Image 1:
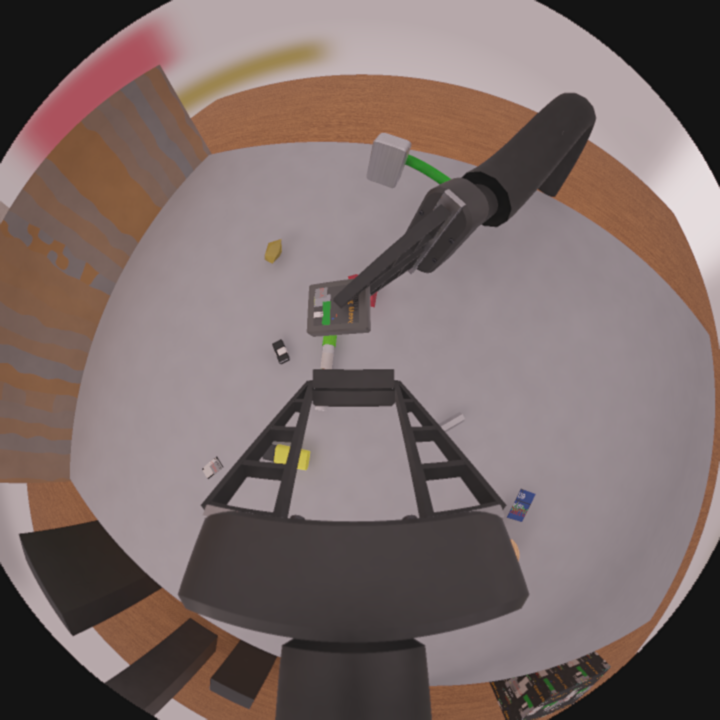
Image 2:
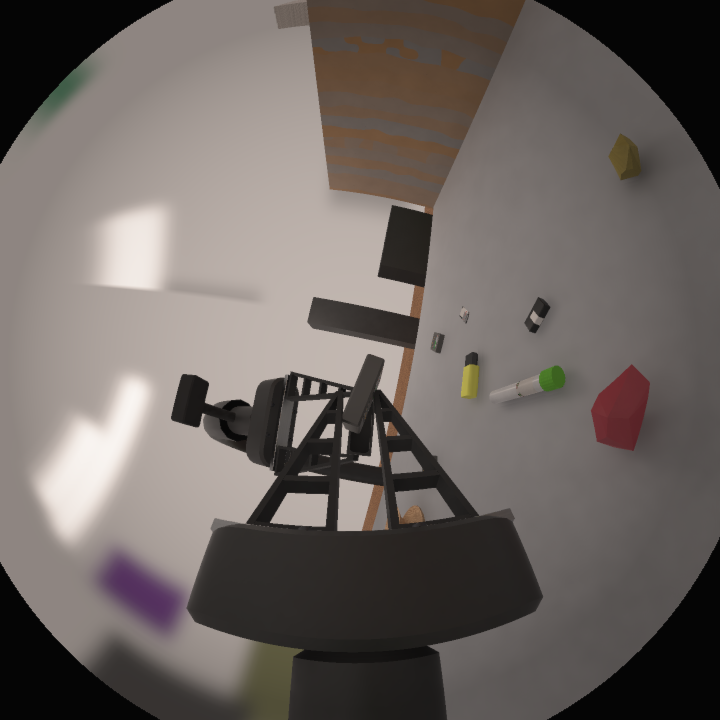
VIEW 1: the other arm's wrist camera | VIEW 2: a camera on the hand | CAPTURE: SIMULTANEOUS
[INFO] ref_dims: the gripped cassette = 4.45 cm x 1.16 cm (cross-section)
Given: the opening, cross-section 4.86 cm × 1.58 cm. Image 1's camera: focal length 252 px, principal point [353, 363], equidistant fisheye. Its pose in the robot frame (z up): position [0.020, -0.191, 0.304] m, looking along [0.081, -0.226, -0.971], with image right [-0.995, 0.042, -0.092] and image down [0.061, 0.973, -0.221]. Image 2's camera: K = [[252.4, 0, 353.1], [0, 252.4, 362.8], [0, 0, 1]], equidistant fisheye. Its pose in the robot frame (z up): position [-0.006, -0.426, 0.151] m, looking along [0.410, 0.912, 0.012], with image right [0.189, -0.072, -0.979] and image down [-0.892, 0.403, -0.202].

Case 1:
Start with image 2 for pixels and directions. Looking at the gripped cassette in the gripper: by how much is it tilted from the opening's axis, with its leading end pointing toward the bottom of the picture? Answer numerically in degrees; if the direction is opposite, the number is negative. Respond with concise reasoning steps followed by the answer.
Leading end at [363, 403]
30 mm back along its center line: [363, 392]
If it were straight, that would be at [364, 392]
The difference has a component of 0.0 px toward the top of the picture
At about 1.58 px/mm, that's 0.0 / 1.58 = 0.0 mm
Its tail end leans asin(0.0 / 30) = 0° that way
Answer: 0
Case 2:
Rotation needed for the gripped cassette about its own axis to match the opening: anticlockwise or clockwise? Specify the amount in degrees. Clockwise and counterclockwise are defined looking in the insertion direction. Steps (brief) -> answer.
Across its leading end, its midline runs from [357, 400] to [368, 405]
Matched to the opening, that would run from [356, 402] to [369, 403]
So it's rolled about 16° clockwise
Answer: 16° anticlockwise
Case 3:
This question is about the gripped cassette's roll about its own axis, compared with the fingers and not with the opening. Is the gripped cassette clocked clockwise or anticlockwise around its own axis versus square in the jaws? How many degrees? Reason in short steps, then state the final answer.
Across its leading end, its midline runs from [357, 400] to [368, 405]
Square in the fingers, that would run from [356, 403] to [369, 402]
So it's rolled about 23° clockwise
Answer: 23° clockwise
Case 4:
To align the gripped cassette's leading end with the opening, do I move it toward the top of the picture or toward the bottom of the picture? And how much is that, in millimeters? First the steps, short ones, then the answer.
Leading end at [363, 403], opening at [361, 422]
Gap along the axis ≈ 26.1 mm
Pushed straight in, it lands at [362, 410]
Its miss has a component of 12.8 px toward the top of the picture
Scale that way ≈ 1.2 px/mm
Offset = 12.8 / 1.2 = 10.7 mm
Answer: 10.7 mm down
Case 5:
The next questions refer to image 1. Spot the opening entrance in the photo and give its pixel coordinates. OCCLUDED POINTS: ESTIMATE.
[353, 370]
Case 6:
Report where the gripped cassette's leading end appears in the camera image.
[338, 333]
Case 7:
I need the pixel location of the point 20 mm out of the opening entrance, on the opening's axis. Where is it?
[353, 342]
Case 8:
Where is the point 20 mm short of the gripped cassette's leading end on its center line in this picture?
[338, 306]
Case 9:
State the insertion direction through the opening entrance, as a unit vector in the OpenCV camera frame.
[0.00, 0.99, -0.14]
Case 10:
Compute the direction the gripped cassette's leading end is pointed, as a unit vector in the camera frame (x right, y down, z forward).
[0.00, 0.99, -0.13]
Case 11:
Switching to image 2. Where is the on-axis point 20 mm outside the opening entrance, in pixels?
[362, 419]
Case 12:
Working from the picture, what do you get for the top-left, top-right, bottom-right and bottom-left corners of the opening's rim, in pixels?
[355, 393], [373, 395], [368, 453], [348, 451]
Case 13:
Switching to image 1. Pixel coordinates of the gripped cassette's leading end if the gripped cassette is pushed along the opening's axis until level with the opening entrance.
[337, 370]
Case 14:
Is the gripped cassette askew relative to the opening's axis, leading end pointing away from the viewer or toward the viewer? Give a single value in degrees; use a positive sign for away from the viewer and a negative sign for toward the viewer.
1
